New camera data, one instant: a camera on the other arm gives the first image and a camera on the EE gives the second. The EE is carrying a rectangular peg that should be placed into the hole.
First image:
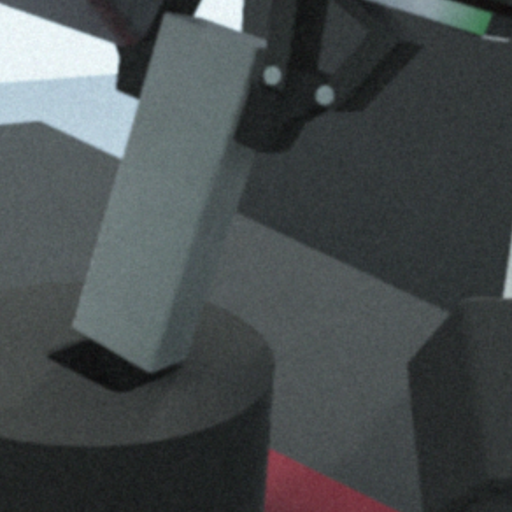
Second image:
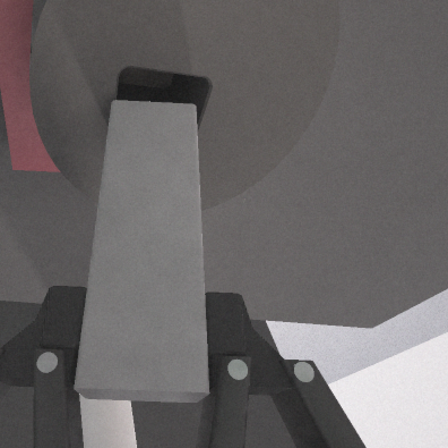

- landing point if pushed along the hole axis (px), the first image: [128, 360]
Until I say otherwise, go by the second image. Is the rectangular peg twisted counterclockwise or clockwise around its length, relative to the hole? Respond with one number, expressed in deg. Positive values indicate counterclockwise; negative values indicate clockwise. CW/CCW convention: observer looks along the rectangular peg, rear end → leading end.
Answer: 10
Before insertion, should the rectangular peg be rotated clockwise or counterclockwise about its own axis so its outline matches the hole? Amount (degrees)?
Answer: 10° clockwise
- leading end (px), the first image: [129, 341]
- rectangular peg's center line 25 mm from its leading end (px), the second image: [150, 178]
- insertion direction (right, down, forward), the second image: [-0.19, -0.80, 0.56]
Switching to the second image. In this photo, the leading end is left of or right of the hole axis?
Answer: left
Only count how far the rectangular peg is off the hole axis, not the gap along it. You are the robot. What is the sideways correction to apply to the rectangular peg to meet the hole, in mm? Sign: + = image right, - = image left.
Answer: +5.1 mm
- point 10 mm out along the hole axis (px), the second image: [166, 123]
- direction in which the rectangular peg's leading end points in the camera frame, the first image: [-0.27, 0.91, 0.31]
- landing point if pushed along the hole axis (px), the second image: [150, 118]
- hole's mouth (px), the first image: [110, 360]
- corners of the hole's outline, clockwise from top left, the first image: [42, 353], [102, 331], [180, 367], [120, 393]
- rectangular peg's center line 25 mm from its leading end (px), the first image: [153, 266]
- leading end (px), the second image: [153, 127]
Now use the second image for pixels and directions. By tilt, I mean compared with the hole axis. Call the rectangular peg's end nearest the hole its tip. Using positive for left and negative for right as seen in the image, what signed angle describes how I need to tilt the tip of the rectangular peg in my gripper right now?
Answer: 14°
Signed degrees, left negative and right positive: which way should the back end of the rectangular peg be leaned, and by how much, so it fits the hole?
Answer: +14°
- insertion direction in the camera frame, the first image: [-0.02, 0.95, 0.31]
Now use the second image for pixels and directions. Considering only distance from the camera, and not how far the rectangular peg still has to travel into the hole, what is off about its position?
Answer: It is too far from the camera
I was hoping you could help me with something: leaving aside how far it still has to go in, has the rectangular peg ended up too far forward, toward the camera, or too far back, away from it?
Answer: back
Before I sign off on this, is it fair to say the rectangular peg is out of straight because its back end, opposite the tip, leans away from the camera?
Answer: Yes
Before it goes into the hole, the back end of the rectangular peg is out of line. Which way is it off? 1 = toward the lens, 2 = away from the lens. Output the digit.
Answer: 2
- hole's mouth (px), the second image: [160, 108]
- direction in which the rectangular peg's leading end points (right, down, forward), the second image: [0.03, -0.89, 0.46]
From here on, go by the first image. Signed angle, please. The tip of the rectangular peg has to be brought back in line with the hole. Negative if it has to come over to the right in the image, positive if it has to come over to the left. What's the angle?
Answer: -15°
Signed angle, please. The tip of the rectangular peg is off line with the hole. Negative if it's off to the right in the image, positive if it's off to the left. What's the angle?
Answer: 15°
